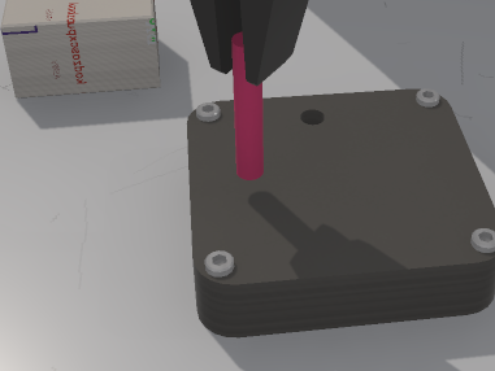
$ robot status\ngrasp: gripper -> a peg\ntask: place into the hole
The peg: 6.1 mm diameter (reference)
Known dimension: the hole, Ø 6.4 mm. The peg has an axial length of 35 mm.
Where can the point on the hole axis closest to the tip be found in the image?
x=313, y=99
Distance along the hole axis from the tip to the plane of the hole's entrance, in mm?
5.7 mm
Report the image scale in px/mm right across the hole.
3.9
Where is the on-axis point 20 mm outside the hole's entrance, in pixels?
x=314, y=51
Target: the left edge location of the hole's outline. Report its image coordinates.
x=300, y=117
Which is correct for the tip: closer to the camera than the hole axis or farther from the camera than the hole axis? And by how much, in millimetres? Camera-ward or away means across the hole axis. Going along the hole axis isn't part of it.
closer, 27.5 mm
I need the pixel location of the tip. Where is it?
x=250, y=171
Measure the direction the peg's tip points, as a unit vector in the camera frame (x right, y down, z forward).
[-0.03, 0.80, 0.59]
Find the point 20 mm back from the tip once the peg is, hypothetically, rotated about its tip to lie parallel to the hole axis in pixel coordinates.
x=248, y=99
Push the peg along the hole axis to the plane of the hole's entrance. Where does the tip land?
x=250, y=190
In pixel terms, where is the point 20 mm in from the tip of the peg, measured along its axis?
x=248, y=99
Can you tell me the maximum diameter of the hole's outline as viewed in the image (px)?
25 px
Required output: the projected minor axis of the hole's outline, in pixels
15 px
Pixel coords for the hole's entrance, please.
x=312, y=117
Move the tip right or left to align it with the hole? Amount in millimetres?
right, 14.8 mm
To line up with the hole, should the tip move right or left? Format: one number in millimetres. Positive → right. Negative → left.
14.8
